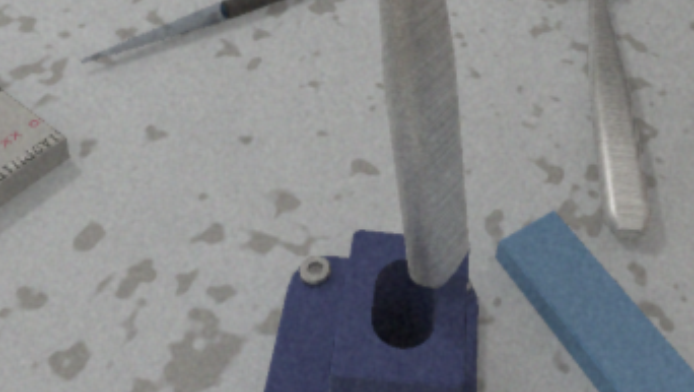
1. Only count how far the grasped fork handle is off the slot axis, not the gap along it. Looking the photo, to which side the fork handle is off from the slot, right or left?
Right

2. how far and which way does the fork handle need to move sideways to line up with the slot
5.3 mm left

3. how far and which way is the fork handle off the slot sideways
5.3 mm right

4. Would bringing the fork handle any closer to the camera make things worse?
No

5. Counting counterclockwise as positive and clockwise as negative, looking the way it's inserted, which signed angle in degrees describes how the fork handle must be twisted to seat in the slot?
36°

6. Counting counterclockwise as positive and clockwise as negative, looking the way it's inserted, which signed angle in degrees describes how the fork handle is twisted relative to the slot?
-36°

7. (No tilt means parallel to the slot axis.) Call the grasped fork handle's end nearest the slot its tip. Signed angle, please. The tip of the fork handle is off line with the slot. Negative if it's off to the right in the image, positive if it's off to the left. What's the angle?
-10°
